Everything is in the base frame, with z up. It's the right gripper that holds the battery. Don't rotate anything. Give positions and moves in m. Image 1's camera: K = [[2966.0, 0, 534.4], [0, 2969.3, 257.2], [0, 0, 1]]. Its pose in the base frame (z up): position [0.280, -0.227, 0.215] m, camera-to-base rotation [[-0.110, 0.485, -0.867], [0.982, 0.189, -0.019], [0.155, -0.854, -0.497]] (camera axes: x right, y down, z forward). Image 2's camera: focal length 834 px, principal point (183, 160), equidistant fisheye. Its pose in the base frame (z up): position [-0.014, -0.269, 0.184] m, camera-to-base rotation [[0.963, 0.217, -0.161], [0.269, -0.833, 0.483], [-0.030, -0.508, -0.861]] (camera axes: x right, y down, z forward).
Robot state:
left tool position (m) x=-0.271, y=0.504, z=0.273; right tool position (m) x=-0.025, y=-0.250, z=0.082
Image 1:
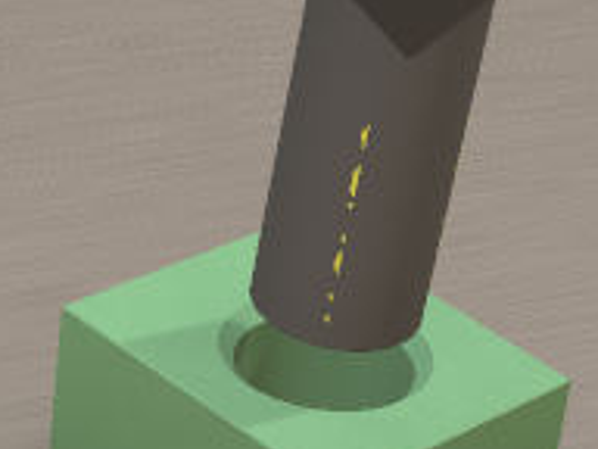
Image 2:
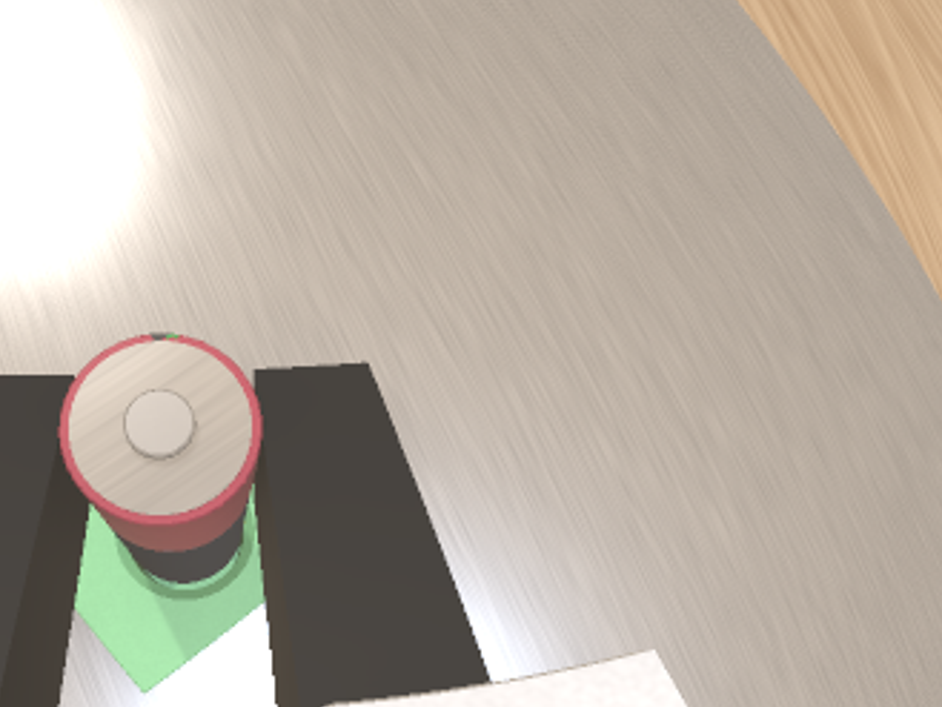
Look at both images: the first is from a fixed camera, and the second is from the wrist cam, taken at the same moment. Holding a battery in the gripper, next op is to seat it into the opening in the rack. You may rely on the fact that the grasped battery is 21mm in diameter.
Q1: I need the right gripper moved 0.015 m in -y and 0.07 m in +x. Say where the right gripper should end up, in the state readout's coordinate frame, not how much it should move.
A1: x=0.045, y=-0.265, z=0.082
